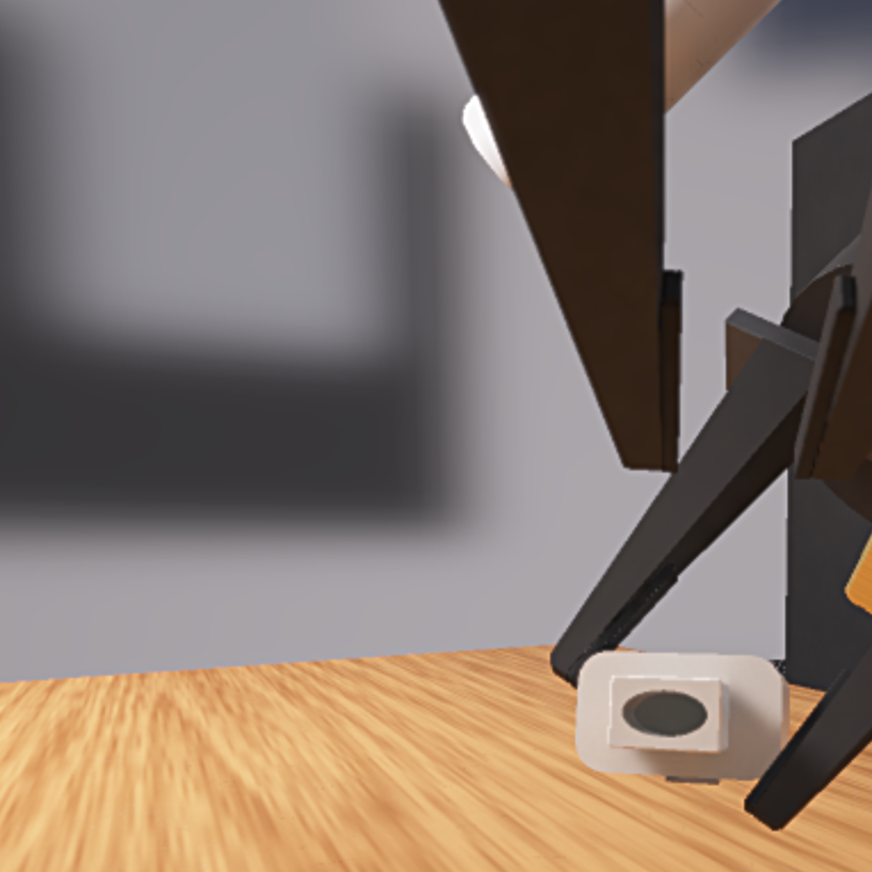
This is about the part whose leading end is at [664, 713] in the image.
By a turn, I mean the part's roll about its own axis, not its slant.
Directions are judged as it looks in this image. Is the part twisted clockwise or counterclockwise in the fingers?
counterclockwise
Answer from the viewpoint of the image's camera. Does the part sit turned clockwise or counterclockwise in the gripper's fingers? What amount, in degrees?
counterclockwise, 31°
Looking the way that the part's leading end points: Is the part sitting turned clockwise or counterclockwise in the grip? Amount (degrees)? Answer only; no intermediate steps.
clockwise, 31°
